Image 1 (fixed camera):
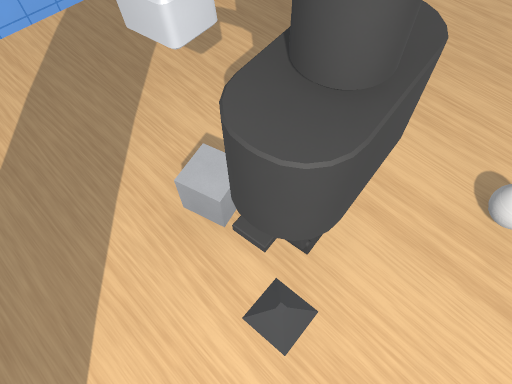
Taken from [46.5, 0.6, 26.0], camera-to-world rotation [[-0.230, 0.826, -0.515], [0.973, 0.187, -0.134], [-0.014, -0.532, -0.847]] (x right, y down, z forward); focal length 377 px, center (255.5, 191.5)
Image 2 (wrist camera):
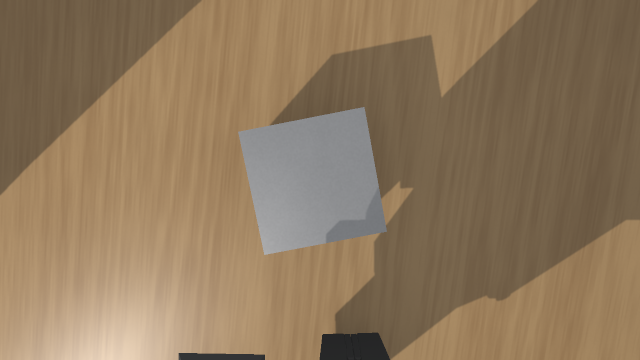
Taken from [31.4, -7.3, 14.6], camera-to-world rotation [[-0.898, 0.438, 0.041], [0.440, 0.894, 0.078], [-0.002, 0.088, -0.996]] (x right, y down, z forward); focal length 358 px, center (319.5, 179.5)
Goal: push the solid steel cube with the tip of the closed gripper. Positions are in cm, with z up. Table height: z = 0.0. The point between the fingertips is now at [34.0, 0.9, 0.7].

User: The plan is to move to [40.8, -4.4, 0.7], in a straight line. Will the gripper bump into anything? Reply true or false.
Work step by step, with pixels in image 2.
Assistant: Path of the gripper's tip: [351, 358] to [142, 316]
Height above the table: 0.7 cm to 0.7 cm
Nothing is in the way.
Answer: false
